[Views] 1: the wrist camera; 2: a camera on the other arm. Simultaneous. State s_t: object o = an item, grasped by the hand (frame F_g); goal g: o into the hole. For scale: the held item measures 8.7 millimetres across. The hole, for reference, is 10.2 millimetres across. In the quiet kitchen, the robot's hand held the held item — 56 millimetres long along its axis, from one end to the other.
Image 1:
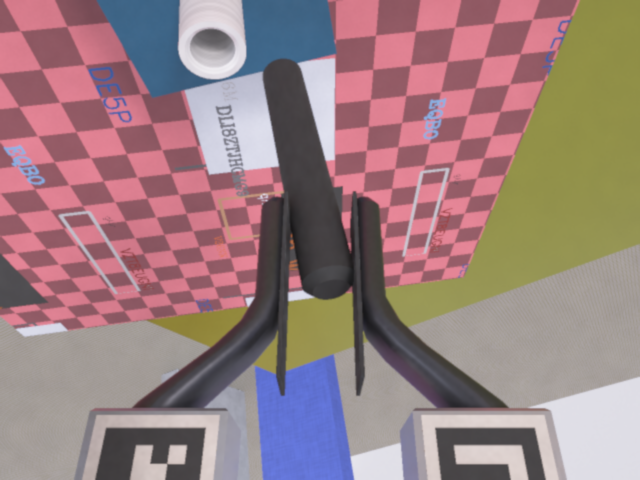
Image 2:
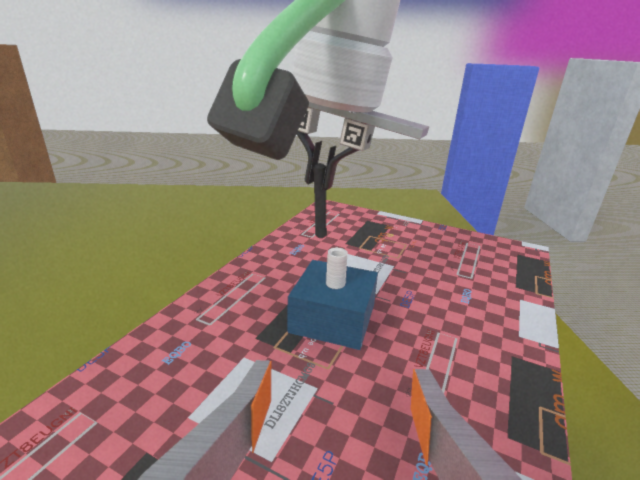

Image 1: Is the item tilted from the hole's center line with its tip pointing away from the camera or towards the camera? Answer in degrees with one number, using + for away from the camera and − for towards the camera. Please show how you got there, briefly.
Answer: Tip at [281, 72]
50 mm back along its center line: [323, 257]
If it were straight, that would be at [311, 265]
The difference has a component of 7.0 px towards the camera
At about 3.34 px/mm, that's 7.0 / 3.34 = 2.1 mm
Its rear end leans asin(2.1 / 50) = 2° that way, so its tip points away from the camera
Final answer: 2

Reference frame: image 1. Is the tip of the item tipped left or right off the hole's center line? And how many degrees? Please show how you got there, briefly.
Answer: Tip at [281, 72]
50 mm back along its center line: [323, 257]
If it were straight, that would be at [311, 265]
The difference has a component of 12.1 px right
At about 6.17 px/mm, that's 12.1 / 6.17 = 2.0 mm
Its rear end leans asin(2.0 / 50) = 2° that way, so its tip points left
Final answer: left, 2°

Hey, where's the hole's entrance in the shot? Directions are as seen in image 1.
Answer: [212, 51]

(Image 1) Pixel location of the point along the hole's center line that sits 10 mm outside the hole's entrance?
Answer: [213, 79]

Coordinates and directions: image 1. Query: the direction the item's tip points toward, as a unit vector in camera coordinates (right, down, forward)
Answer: [-0.18, -0.78, 0.60]

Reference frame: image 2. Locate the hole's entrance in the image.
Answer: [337, 252]

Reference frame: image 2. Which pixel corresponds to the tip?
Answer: [321, 236]

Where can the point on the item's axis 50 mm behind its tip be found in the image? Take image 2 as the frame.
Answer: [320, 173]

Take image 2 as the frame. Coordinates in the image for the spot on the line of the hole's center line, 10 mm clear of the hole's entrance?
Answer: [338, 240]

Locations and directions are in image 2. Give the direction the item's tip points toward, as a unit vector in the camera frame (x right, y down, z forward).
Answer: [0.02, 0.88, 0.47]

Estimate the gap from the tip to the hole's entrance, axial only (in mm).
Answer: 9.3 mm

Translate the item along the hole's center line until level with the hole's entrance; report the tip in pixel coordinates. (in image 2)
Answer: [320, 247]

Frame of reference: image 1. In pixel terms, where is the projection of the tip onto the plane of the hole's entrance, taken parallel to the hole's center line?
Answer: [277, 46]

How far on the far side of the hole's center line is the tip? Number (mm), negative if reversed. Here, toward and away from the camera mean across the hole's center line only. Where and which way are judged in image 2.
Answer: 6.2

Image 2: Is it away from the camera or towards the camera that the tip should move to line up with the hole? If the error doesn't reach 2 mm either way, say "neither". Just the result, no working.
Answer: towards
